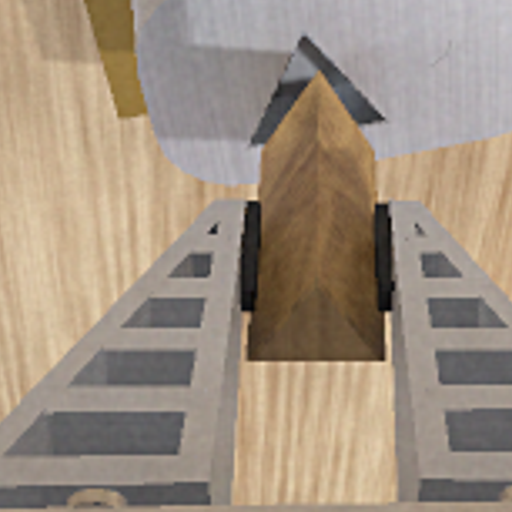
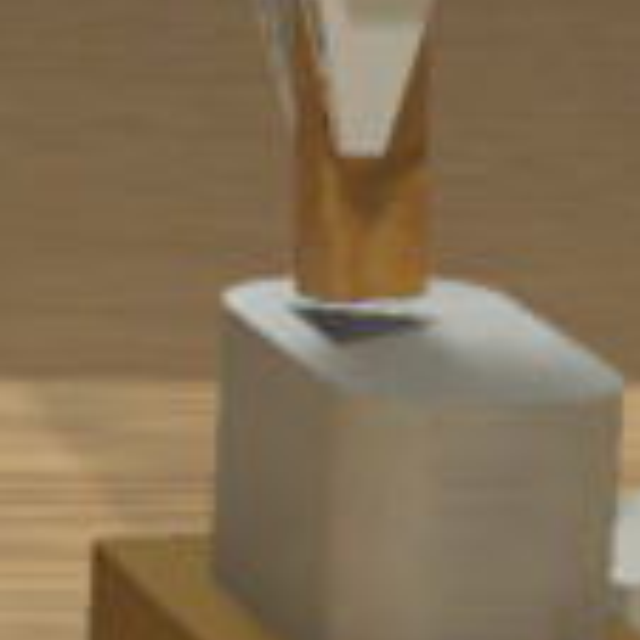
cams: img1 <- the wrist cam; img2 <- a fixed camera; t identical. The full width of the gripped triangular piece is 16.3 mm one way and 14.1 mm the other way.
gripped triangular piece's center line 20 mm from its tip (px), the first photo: [317, 219]
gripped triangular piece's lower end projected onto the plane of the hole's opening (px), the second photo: [346, 323]
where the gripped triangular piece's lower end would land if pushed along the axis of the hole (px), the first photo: [315, 110]
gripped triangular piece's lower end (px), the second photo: [347, 299]
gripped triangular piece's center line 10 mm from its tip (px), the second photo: [348, 214]
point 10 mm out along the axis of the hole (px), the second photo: [362, 240]
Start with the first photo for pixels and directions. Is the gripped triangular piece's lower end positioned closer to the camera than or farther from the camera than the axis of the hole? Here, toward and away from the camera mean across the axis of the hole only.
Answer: farther
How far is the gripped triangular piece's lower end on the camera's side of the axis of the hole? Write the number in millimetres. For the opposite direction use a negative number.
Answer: -1.4
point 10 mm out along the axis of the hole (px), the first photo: [325, 145]
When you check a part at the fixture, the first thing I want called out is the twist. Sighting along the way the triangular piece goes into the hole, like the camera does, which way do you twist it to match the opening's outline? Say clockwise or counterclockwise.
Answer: counterclockwise
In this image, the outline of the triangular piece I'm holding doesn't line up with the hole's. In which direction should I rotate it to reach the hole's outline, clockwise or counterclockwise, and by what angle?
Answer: Counterclockwise, 7°.
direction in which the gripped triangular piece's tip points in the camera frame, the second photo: [0.00, 1.00, -0.01]
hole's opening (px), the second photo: [358, 322]
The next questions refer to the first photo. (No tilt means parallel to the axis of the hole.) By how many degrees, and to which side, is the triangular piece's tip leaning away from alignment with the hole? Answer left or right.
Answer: 10 degrees, right
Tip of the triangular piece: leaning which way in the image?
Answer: Right
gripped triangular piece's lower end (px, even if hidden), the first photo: [318, 122]
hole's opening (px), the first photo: [313, 103]
